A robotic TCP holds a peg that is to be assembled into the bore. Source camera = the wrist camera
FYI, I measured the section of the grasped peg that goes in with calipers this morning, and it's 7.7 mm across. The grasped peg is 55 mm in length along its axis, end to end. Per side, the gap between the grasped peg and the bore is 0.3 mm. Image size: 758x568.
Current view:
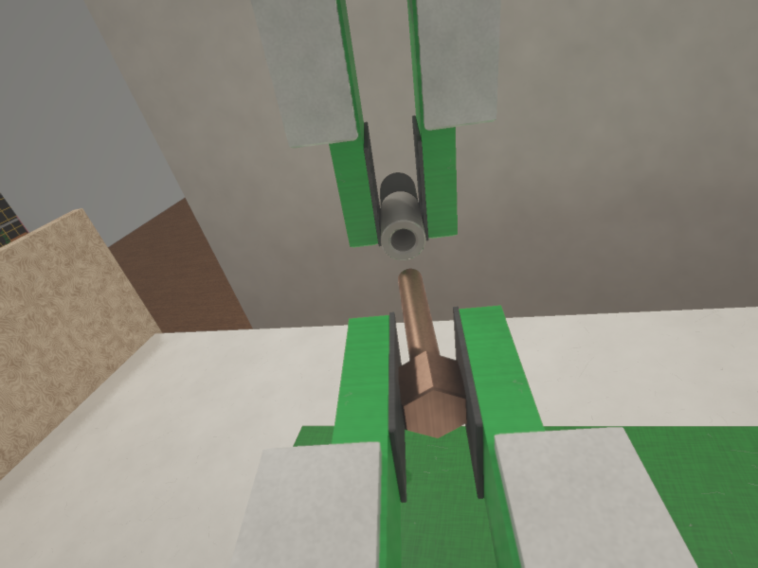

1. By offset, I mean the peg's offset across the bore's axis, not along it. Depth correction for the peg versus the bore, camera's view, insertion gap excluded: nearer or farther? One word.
nearer
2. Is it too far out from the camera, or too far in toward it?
Too far out from the camera, 7.6 mm.
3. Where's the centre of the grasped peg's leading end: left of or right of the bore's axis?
right
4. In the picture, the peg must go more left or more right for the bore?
More left
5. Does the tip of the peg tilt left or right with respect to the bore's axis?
left
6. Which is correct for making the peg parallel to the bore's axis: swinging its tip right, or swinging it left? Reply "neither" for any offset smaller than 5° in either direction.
neither
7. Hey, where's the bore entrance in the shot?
(403, 241)
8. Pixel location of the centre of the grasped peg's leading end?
(409, 279)
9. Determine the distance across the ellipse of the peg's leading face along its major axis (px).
24
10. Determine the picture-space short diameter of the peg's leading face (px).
20
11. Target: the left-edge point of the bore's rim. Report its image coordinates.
(390, 242)
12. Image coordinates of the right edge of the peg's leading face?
(422, 277)
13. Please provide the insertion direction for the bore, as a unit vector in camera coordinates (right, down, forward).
[0.00, -0.52, 0.85]
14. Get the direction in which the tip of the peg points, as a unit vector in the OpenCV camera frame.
[-0.04, -0.52, 0.85]
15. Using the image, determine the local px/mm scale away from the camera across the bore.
2.7
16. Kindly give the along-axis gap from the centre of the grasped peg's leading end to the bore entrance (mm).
11.6
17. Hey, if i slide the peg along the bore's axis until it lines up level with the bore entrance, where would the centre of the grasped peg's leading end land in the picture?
(407, 261)
